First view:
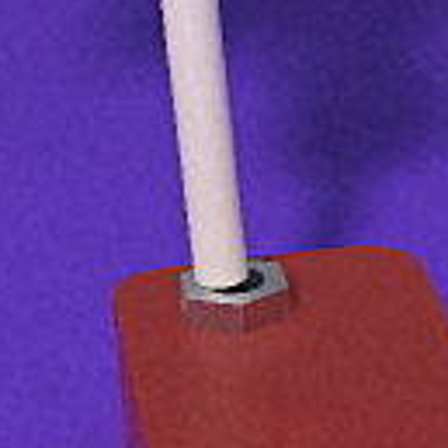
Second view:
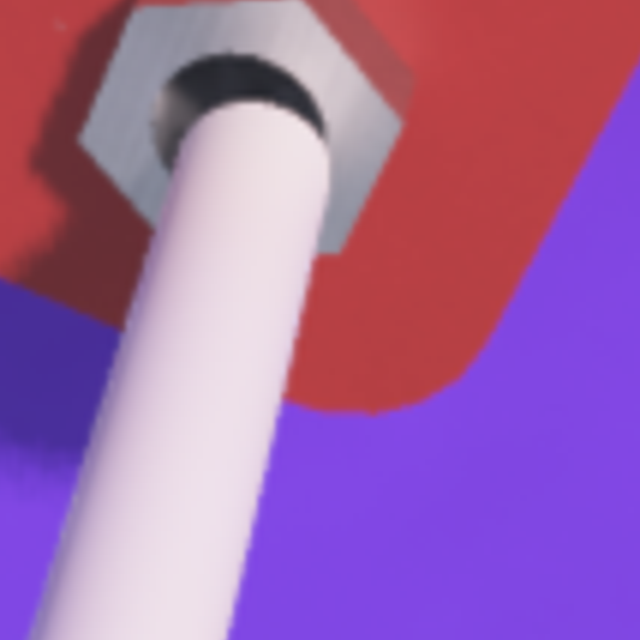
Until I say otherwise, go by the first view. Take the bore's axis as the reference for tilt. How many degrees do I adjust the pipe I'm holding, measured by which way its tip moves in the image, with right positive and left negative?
-3°
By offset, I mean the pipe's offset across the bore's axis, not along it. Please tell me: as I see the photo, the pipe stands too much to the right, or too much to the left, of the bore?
Too much to the left
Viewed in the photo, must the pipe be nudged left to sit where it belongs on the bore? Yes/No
No
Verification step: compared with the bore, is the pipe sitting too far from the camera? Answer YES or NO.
YES
